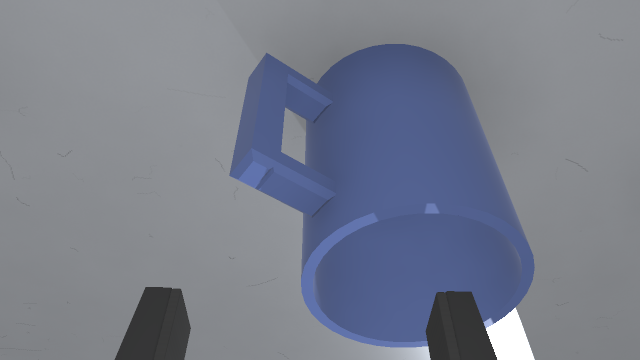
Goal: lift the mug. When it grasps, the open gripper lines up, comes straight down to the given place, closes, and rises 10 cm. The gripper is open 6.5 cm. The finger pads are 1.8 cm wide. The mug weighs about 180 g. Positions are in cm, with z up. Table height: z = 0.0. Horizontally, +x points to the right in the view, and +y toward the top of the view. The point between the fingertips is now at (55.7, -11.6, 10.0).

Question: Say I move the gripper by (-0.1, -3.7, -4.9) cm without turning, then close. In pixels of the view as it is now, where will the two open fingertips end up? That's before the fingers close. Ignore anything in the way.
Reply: (224, 258) and (393, 260)

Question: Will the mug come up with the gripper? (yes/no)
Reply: no

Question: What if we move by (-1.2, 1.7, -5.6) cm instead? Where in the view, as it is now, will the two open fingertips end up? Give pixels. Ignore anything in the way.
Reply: (174, 133) and (374, 136)

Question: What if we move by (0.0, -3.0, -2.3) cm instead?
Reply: (214, 301) and (407, 304)

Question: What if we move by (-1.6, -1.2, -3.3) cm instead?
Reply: (164, 245) and (361, 248)

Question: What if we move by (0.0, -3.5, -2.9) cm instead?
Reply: (218, 298) and (403, 300)

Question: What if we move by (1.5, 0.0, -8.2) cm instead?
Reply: (266, 127) and (435, 130)

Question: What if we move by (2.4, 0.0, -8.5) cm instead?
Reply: (290, 122) and (457, 125)

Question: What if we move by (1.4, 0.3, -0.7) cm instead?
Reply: (240, 279) and (479, 282)
